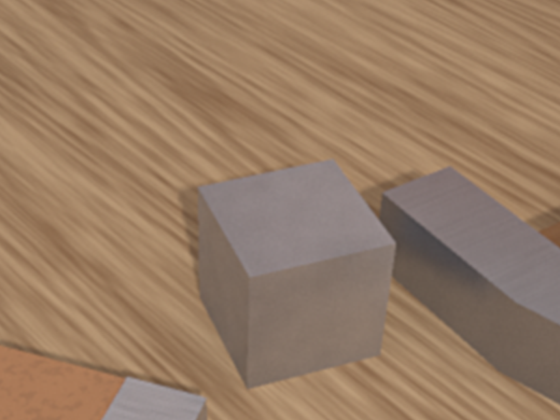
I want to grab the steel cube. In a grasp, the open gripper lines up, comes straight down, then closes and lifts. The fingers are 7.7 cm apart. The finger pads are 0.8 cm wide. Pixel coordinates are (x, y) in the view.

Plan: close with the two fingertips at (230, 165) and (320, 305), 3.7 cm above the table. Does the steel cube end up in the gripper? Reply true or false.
true
